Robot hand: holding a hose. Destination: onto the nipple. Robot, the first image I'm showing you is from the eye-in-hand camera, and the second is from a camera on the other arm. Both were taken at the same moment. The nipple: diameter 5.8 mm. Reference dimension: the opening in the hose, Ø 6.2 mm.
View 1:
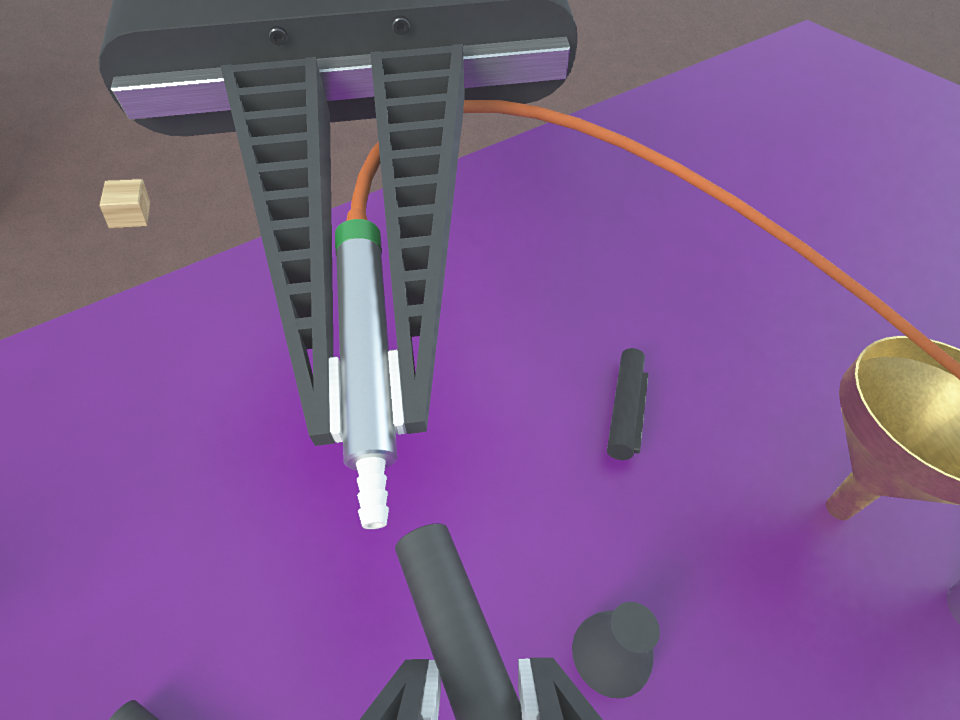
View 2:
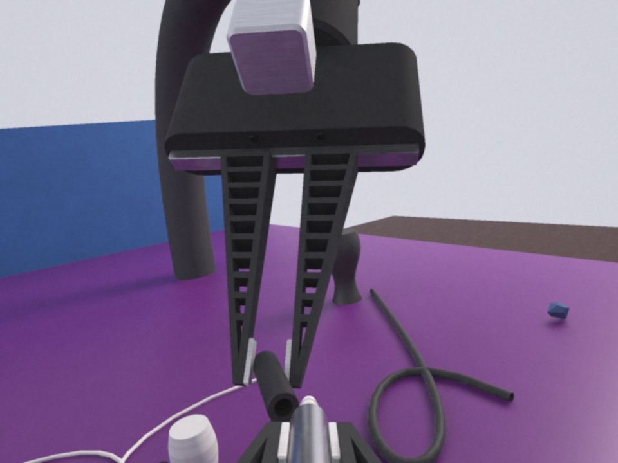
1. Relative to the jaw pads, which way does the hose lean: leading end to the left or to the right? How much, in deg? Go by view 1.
Left, 23 degrees
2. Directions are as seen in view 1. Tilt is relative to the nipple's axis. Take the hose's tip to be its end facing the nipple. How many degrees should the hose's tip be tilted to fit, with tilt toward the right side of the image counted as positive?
15°
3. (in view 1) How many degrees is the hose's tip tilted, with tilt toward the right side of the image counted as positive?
-15°
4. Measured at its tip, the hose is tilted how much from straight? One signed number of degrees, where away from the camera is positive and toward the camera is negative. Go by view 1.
+7°
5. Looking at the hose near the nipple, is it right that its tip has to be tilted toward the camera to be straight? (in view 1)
Yes
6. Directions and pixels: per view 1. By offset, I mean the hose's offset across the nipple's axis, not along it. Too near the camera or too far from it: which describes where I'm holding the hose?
Too far from it.
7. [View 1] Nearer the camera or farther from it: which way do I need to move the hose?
Nearer the camera.
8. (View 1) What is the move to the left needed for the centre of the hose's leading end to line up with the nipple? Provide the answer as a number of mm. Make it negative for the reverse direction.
+9
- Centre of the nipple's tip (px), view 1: (374, 525)
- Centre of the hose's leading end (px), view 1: (421, 537)
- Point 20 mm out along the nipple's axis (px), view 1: (380, 637)
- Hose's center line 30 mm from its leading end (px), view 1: (482, 696)
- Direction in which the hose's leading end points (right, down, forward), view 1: [-0.39, -0.75, 0.54]
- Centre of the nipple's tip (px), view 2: (309, 403)
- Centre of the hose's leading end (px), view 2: (283, 407)
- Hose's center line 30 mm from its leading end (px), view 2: (268, 370)
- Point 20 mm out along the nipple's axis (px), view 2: (309, 380)
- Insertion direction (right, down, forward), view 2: [0.00, 0.00, -1.00]
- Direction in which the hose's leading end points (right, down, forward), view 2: [0.26, 0.09, -0.96]
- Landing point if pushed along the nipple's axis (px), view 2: (282, 411)
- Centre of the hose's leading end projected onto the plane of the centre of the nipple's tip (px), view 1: (419, 523)
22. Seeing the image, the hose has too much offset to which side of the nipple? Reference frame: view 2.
The left
